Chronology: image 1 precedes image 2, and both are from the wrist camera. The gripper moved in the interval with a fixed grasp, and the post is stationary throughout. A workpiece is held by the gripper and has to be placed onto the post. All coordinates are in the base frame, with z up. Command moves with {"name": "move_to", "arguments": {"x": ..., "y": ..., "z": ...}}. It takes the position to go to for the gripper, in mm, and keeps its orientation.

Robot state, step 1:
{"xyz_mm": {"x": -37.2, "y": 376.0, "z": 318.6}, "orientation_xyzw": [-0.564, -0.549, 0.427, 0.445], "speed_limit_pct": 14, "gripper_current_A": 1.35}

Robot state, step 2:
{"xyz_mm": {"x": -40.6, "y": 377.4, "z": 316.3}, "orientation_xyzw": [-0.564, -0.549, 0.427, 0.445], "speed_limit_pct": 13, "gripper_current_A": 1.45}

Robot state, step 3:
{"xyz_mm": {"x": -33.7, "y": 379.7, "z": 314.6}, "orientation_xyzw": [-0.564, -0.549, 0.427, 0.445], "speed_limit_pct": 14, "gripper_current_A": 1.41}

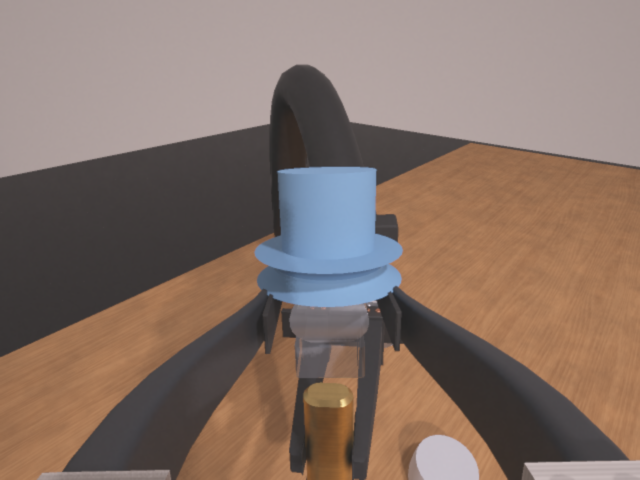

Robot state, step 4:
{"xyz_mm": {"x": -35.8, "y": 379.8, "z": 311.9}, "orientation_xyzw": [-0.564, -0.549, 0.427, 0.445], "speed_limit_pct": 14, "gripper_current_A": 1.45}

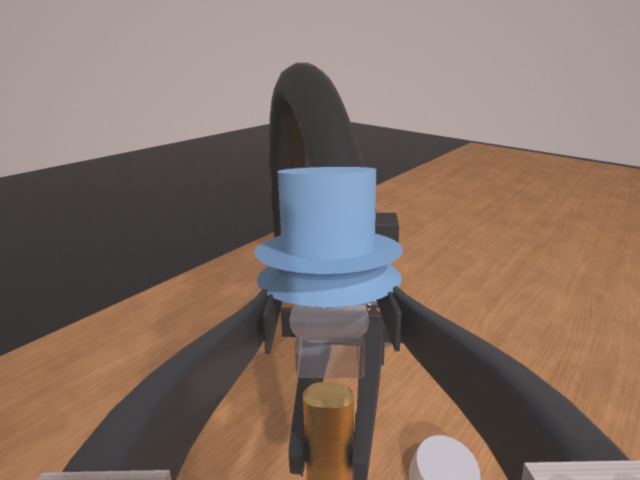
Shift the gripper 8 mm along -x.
{"name": "move_to", "arguments": {"x": -43.8, "y": 379.8, "z": 311.9}}
